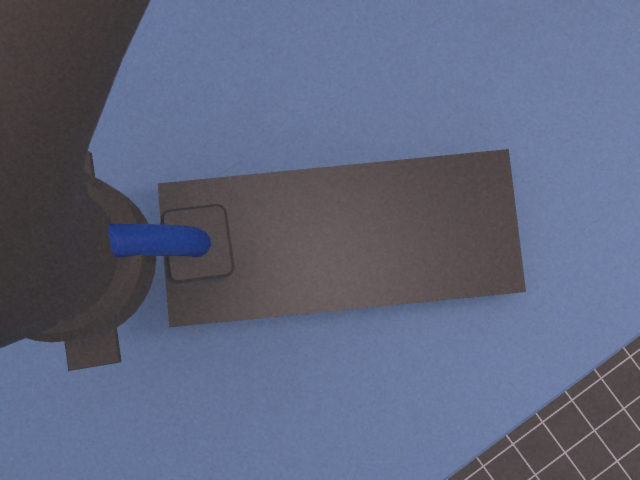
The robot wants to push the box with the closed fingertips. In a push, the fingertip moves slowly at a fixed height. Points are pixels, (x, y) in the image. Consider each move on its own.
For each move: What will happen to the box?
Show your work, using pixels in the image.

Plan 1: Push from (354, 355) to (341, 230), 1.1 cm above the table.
Center of mass: (340, 239)
Looking along the push, its line passes 0.1 cm right of the center of mass.
That leaves almost no lever to turn it.
Answer: It slides along with almost no turn.

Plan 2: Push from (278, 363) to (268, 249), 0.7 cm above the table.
Center of mass: (340, 239)
Looking along the push, its line passes 4.3 cm left of the center of mass.
Pushing on the left turns it clockwise.
Answer: It slides, and turns clockwise by about 20° (seen from above).

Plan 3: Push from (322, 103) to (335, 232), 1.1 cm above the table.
Center of mass: (340, 239)
Looking along the push, its line passes 0.2 cm right of the center of mass.
That leaves almost no lever to turn it.
Answer: It slides along with almost no turn.

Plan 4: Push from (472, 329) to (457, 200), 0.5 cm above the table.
Center of mass: (340, 239)
Looking along the push, its line passes 7.3 cm right of the center of mass.
Pushing on the right turns it counterclockwise.
Answer: It slides, and turns counterclockwise by about 25° (seen from above).

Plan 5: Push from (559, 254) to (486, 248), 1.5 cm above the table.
Center of mass: (340, 239)
Looking along the push, its line passes 0.2 cm right of the center of mass.
That leaves almost no lever to turn it.
Answer: It slides along with almost no turn.
